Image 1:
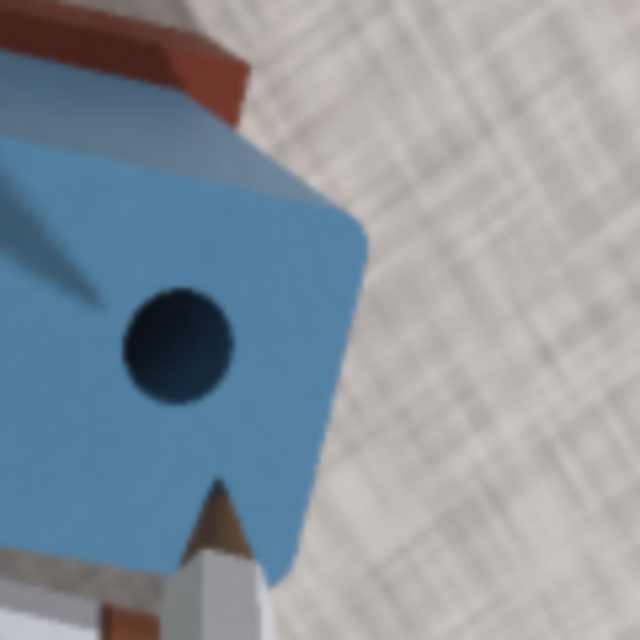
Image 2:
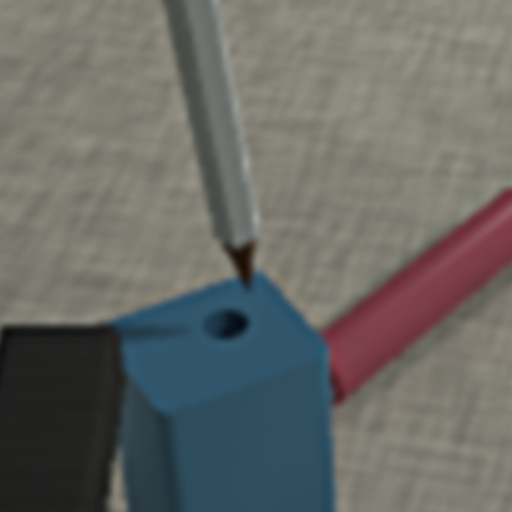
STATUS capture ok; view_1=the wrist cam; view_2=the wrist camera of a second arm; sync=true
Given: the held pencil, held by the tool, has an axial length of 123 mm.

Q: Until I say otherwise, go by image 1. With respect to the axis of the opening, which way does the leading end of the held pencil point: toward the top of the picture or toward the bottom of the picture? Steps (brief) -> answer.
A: Leading end at [218, 482]
20 mm back along its center line: [218, 631]
If it were straight, that would be at [296, 566]
The difference has a component of 64.1 px toward the bottom of the picture
At about 16.16 px/mm, that's 64.1 / 16.16 = 4.0 mm
Its back end leans asin(4.0 / 20) = 12° that way, so its leading end points toward the top of the picture
Answer: Up
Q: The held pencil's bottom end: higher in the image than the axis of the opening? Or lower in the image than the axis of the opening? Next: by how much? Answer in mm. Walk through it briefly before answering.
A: Leading end at [218, 482], opening at [178, 347]
Gap along the axis ≈ 10.4 mm
Pushed straight in, it lands at [182, 443]
Its miss has a component of 96.8 px toward the bottom of the picture
Scale that way ≈ 15.1 px/mm
Offset = 96.8 / 15.1 = 6.4 mm
Answer: Lower, 6.4 mm
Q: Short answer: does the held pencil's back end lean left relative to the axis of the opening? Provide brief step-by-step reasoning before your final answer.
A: Leading end at [218, 482]
20 mm back along its center line: [218, 631]
If it were straight, that would be at [296, 566]
The difference has a component of 74.4 px left
At about 15.85 px/mm, that's 74.4 / 15.85 = 4.7 mm
Its back end leans asin(4.7 / 20) = 14° that way, so its leading end points right
Answer: Yes
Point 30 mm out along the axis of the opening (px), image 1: [291, 458]
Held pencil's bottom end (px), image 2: [248, 289]
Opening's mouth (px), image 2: [225, 324]
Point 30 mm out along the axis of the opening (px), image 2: [210, 167]
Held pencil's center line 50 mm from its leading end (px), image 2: [205, 74]
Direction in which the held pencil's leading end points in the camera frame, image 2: [0.05, 0.55, 0.83]
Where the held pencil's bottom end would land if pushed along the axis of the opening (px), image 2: [253, 341]
